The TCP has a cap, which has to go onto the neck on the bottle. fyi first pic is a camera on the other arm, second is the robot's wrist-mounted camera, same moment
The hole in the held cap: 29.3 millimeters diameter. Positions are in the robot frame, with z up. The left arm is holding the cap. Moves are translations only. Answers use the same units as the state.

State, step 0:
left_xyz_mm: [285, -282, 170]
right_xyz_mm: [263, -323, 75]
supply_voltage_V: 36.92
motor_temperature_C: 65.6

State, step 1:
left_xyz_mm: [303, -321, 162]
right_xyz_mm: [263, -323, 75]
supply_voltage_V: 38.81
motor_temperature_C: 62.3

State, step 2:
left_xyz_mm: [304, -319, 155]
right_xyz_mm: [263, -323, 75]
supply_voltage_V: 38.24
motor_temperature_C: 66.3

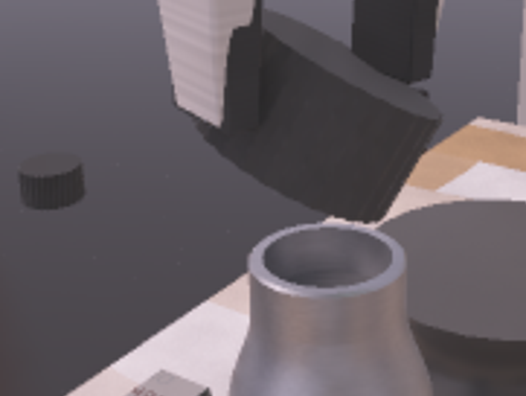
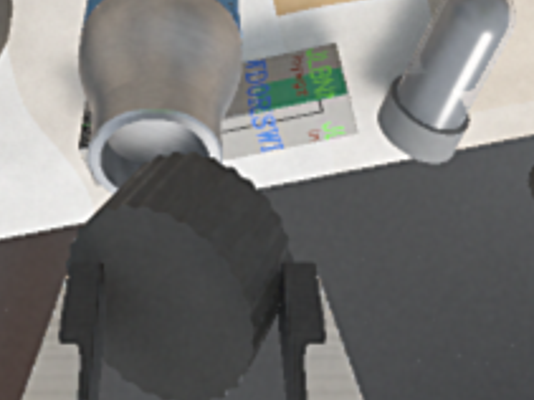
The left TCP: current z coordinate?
155
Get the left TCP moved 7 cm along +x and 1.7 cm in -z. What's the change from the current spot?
[70, 0, -17]
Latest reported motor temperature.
66.3 C
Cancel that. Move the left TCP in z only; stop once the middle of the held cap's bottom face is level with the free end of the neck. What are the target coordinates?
[304, -319, 134]
